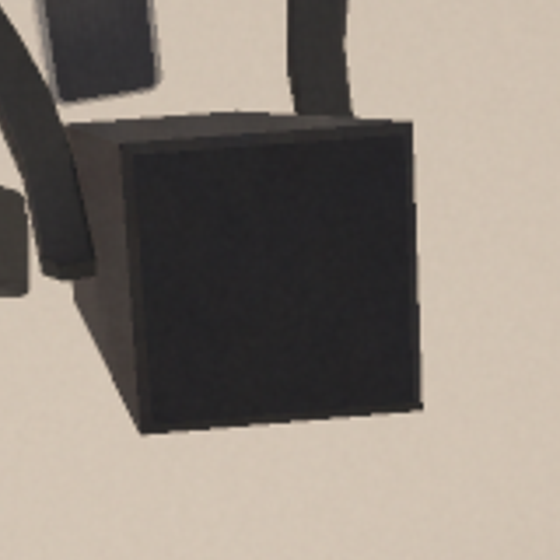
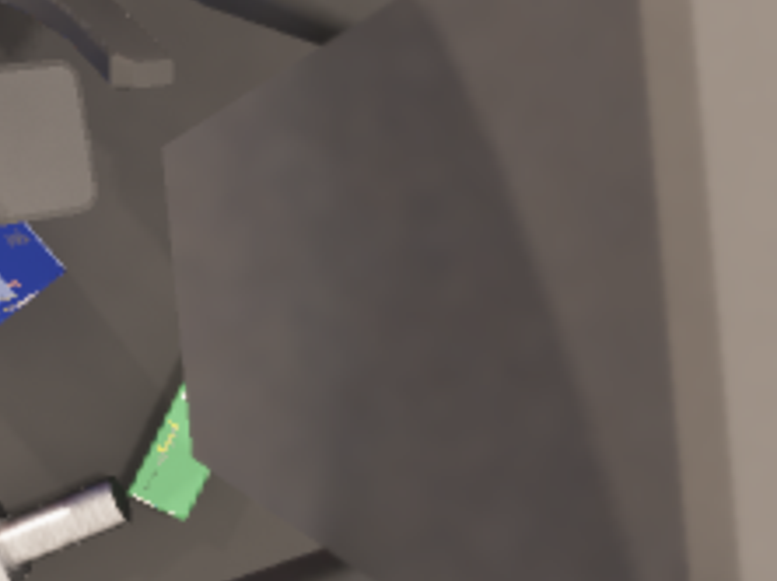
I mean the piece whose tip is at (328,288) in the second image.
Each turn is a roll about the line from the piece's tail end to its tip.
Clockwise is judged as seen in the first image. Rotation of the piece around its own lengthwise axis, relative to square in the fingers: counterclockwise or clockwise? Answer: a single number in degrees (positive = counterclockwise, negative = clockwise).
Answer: -5.4
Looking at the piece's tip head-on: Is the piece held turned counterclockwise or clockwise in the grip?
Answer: Clockwise
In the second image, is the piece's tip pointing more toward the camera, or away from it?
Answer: Away
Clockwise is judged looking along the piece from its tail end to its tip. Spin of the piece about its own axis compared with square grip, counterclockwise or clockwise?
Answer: Counterclockwise
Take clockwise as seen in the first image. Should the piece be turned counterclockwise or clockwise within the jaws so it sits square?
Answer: Counterclockwise
